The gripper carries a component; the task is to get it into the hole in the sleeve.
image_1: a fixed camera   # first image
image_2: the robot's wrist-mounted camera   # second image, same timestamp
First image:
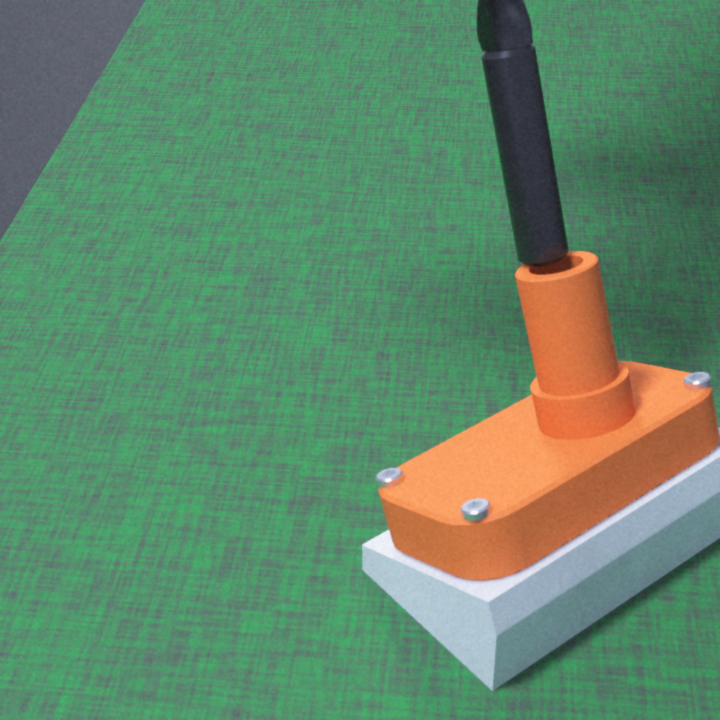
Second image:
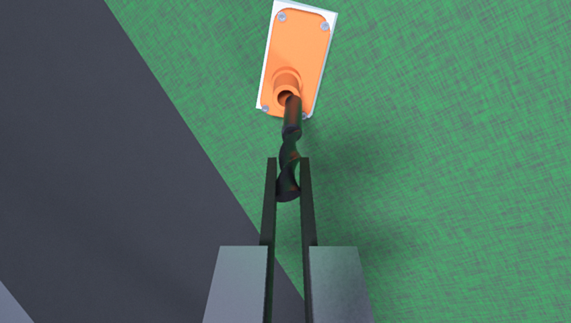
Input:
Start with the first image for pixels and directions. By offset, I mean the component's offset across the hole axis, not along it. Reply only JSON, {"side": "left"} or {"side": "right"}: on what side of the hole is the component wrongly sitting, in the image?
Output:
{"side": "left"}
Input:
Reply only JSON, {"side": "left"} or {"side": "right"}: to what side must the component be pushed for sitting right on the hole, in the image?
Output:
{"side": "right"}
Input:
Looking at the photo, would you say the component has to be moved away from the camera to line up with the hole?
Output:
No
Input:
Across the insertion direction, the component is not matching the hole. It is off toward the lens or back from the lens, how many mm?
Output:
Back from the lens, 5 mm.
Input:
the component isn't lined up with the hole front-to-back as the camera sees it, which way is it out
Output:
back, away from the camera
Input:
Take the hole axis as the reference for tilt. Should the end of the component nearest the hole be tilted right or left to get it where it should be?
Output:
right
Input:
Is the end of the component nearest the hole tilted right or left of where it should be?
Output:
left
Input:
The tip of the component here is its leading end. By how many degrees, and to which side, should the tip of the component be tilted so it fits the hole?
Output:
2° to the right
